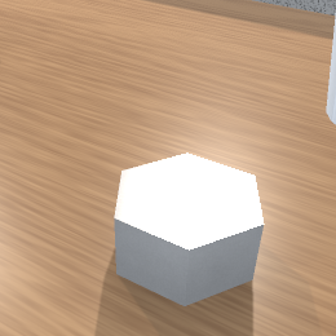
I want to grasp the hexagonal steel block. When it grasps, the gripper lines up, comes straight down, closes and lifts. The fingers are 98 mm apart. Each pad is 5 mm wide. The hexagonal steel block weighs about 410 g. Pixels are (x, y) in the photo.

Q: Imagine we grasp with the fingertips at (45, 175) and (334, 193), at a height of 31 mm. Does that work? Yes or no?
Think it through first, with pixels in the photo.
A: Way in: clear.
Between the pads: nothing. They close 5 mm short of it.
Answer: No
